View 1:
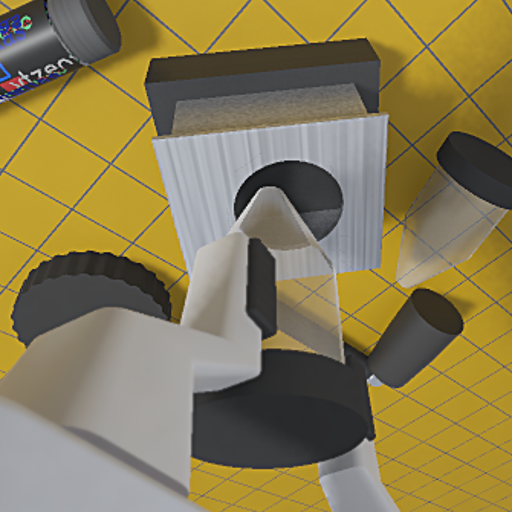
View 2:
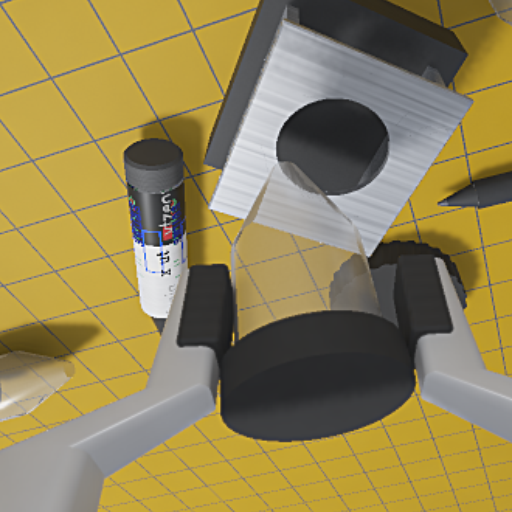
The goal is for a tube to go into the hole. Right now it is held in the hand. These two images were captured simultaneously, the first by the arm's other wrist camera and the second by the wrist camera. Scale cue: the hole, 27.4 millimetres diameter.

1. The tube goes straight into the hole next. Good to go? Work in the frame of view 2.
Not yet. Swing the tube's rear end 6.2° to the left and 8.6° toward the viewer, pivoting on its leading end. Shift the tube 1.15 cm to the right. Then slide it straight in.

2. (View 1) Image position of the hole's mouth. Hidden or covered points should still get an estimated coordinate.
(289, 208)

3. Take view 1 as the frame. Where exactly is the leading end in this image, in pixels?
(270, 196)

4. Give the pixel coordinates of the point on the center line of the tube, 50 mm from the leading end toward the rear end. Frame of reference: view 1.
(269, 417)

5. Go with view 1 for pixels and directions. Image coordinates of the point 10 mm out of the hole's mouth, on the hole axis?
(293, 233)

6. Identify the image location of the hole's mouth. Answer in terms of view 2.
(333, 150)

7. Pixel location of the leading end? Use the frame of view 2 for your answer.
(284, 172)

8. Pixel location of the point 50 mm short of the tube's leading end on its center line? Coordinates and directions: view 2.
(317, 383)

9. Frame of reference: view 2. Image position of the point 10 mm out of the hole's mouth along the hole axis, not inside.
(335, 174)

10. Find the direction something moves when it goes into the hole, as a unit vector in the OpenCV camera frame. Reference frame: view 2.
[-0.06, -0.61, 0.79]

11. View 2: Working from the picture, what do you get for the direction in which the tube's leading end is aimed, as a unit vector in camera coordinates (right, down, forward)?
[-0.17, -0.71, 0.68]

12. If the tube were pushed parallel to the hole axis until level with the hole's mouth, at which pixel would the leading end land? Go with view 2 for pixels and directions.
(285, 150)

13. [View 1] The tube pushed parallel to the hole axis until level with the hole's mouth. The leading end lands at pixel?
(267, 174)

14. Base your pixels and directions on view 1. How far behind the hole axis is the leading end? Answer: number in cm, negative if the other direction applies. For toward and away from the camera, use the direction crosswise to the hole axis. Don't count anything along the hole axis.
-1.08
